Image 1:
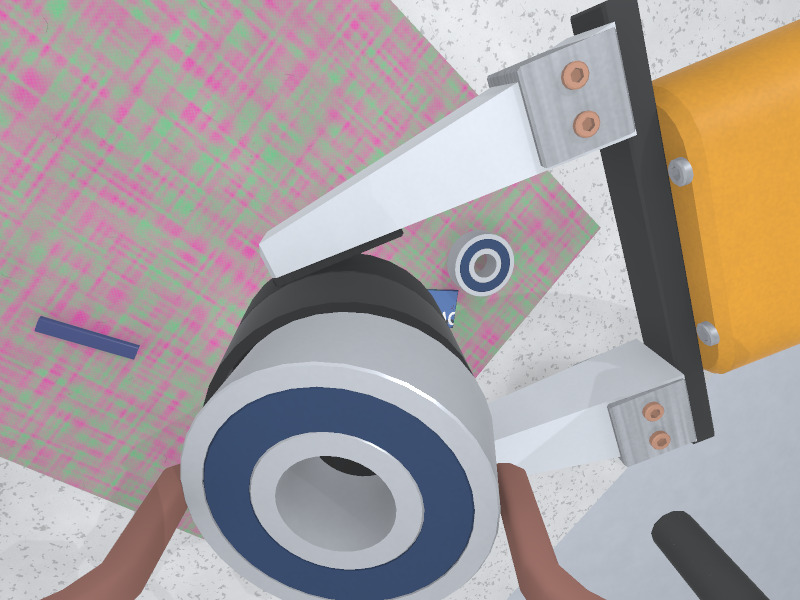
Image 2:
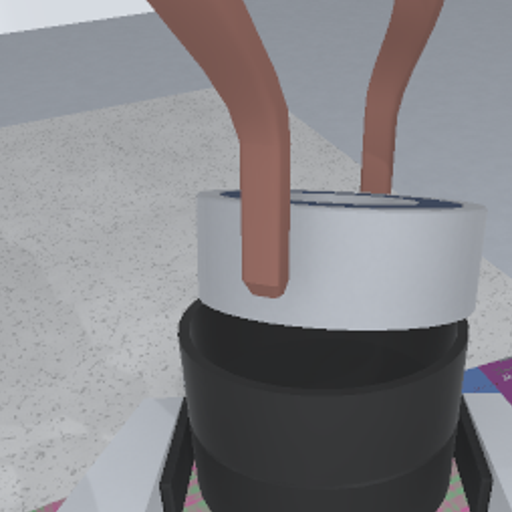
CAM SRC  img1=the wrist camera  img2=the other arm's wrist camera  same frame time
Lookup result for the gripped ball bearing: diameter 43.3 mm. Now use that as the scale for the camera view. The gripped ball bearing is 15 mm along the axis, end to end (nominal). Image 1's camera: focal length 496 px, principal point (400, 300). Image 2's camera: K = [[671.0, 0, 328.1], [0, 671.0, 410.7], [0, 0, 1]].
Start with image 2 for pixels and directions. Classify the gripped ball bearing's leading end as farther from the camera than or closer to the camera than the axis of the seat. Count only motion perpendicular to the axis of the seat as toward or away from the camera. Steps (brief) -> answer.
Image 2: leading end at (336, 296), seat at (323, 319)
Image 1: leading end at (357, 435), seat at (346, 432)
Let g be the gap along the axis, d the offset away from image 2's camera, and s the offset to the right in image 2
s ≈ 2.1 mm
In image 2 it looks 3.6 mm out along the axis: 0.9 g + 0.44 d = 3.6
In image 1 it looks 1.7 mm across the axis (right is positive): -0.93 d - 0.37 s = 1.7
Solving: g = 5.3 mm, d = -2.7 mm
Final answer: Closer
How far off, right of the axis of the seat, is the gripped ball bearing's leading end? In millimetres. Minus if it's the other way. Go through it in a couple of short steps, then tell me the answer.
Leading end at (336, 296), seat at (323, 319)
Gap along the axis ≈ 5.3 mm
Pushed straight in, it lands at (336, 326)
Its miss has a component of 13.0 px right
Scale that way ≈ 6.06 px/mm
Offset = 13.0 / 6.06 = 2.1 mm
Final answer: 2.1
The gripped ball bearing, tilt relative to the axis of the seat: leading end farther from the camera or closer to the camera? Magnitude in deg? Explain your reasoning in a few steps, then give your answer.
Leading end at (336, 296)
10 mm back along its center line: (340, 232)
If it were straight, that would be at (337, 235)
The difference has a component of 4.8 px farther from the camera
At about 2.19 px/mm, that's 4.8 / 2.19 = 2.2 mm
Its rear end leans asin(2.2 / 10) = 13° that way, so its leading end points closer to the camera
Final answer: 13° closer
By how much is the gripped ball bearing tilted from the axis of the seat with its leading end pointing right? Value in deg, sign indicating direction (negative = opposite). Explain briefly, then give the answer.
Leading end at (336, 296)
10 mm back along its center line: (340, 232)
If it were straight, that would be at (337, 235)
The difference has a component of 2.9 px right
At about 6.57 px/mm, that's 2.9 / 6.57 = 0.4 mm
Its rear end leans asin(0.4 / 10) = 2° that way, so its leading end points left
Final answer: -2
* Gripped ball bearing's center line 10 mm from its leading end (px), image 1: (343, 479)
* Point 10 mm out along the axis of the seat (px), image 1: (346, 470)
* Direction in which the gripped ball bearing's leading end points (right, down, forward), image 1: [0.12, -0.38, 0.92]
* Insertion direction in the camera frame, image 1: [-0.11, -0.35, 0.93]
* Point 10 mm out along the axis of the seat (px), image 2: (323, 262)
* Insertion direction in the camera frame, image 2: [0.00, 0.83, 0.55]
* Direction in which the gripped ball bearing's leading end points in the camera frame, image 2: [-0.05, 0.93, 0.36]
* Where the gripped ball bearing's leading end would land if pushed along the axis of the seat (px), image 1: (356, 416)
